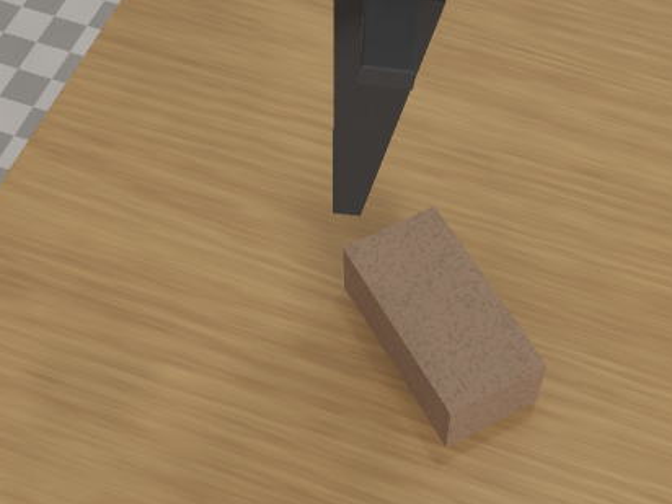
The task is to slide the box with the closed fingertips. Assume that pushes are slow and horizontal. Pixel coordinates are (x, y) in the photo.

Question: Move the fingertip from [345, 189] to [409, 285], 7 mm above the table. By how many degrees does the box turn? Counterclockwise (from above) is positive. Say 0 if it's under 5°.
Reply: 0
